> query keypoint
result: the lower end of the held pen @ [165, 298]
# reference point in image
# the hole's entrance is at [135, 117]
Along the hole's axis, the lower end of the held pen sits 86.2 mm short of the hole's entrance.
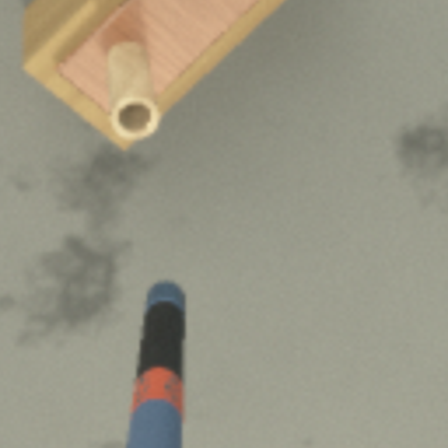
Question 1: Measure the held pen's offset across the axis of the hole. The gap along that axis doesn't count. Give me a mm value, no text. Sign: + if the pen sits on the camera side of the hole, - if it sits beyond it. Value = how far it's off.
8

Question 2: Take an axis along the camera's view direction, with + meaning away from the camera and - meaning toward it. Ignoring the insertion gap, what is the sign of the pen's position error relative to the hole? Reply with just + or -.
-

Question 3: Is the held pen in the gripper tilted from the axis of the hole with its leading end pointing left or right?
right

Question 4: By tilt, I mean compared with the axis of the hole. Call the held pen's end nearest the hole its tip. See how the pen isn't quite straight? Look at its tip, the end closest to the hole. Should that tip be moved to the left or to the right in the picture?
Left

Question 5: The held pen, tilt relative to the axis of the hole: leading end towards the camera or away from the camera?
away

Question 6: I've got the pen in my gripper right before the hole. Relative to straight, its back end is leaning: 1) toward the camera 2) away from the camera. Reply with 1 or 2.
1
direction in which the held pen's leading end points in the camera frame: [-0.03, -0.01, 1.00]
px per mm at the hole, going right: 4.0
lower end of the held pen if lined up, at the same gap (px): [164, 332]
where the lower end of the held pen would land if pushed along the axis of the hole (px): [135, 90]
